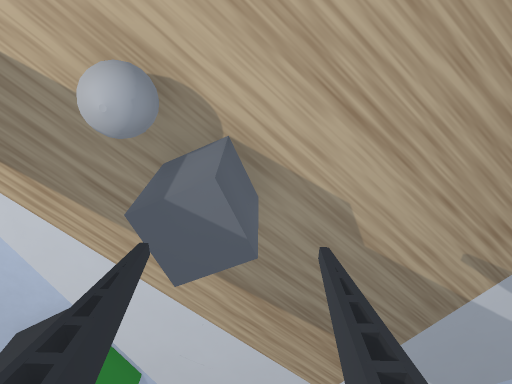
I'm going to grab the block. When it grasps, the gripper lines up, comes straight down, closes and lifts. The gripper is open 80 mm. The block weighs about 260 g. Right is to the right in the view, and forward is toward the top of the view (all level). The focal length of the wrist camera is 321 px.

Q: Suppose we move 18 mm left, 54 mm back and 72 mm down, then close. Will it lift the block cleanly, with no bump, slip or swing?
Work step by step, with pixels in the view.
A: Open fingertips: (166, 250) and (273, 253)
Their height above the table: 48 mm
Way in: clear.
The fingers overlap it by 36 mm from their tips.
They meet a corner or a slope.
That's too steep for friction to hold.
Answer: No

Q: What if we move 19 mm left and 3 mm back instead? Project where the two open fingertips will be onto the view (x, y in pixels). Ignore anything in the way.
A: (111, 253) and (279, 257)

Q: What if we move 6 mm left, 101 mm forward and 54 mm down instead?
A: (140, 11) and (305, 14)

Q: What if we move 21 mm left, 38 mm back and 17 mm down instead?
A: (132, 285) and (271, 288)
